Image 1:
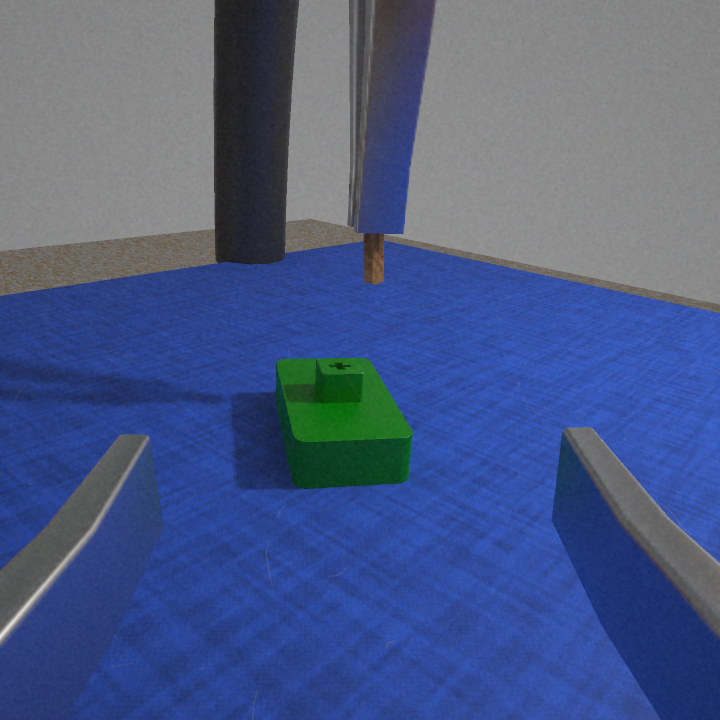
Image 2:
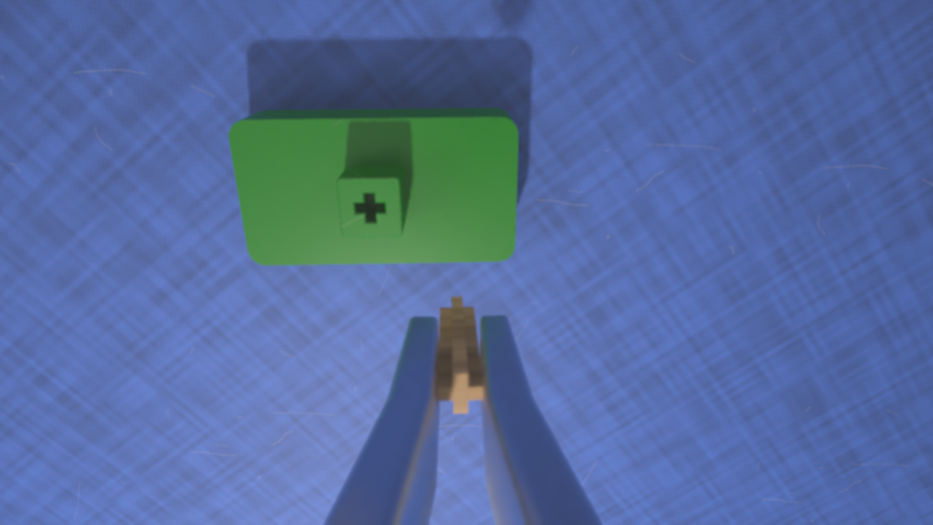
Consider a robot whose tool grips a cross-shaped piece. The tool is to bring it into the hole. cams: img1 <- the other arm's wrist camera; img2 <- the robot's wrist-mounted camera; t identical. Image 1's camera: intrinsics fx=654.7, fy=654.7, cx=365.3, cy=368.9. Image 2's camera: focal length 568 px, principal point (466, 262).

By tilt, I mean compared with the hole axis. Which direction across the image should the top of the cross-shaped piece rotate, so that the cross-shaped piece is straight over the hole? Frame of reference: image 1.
Right
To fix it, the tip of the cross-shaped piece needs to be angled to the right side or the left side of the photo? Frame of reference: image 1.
It needs to be angled to the left side.
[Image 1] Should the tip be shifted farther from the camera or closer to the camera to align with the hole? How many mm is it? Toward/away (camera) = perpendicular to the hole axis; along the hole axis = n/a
30 mm closer
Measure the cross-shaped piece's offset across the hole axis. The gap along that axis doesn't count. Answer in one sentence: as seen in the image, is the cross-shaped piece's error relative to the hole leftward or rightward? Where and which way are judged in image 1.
Its error is rightward.
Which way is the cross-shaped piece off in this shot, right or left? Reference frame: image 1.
It's off to the right.
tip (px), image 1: (373, 281)
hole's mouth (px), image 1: (339, 365)
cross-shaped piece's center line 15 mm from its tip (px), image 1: (373, 250)
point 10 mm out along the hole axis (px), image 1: (340, 344)
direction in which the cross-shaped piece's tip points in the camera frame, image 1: [0.00, 0.93, 0.37]
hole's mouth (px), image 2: (370, 208)
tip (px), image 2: (457, 312)
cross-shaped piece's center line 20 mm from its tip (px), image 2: (458, 346)
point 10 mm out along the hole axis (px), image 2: (365, 218)
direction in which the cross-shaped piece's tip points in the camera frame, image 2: [-0.03, -0.33, 0.94]
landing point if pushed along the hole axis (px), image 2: (456, 265)
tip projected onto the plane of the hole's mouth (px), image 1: (369, 345)
